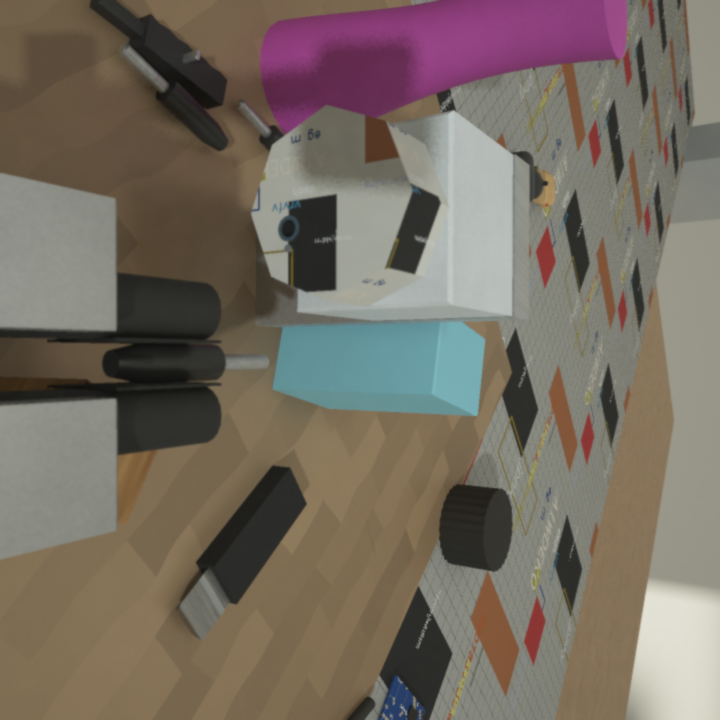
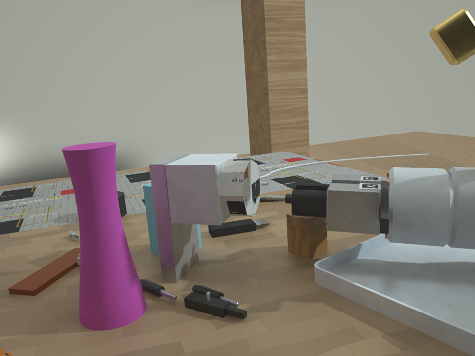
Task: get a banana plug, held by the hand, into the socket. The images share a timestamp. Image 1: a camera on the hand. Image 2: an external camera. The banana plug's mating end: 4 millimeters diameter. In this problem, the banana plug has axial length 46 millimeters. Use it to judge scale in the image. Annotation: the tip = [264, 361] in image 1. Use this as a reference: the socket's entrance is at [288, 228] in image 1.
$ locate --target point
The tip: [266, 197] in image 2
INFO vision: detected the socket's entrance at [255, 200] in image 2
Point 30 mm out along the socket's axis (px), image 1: [201, 204]
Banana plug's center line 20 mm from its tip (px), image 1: [206, 362]
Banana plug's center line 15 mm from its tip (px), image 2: [283, 198]
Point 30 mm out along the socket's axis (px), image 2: [291, 201]
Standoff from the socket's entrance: 0.000 m
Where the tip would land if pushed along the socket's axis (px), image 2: [266, 197]
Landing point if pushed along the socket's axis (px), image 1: [265, 361]
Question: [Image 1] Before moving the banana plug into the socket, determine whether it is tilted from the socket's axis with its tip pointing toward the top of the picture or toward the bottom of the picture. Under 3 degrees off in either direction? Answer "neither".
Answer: neither
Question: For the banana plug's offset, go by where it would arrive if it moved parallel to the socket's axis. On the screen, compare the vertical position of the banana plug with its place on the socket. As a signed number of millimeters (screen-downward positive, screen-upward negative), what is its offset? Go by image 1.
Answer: +34 mm
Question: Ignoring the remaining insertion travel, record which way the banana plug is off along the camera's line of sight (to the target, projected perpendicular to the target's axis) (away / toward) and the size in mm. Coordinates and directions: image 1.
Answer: Away, 2 mm
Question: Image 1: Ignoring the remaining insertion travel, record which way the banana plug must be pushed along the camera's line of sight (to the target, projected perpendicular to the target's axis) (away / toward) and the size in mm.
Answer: Toward, 2 mm
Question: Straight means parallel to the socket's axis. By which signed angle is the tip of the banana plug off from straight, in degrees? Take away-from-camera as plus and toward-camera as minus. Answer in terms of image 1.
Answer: -2°
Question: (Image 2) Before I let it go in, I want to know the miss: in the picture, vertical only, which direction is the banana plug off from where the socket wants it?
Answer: Up
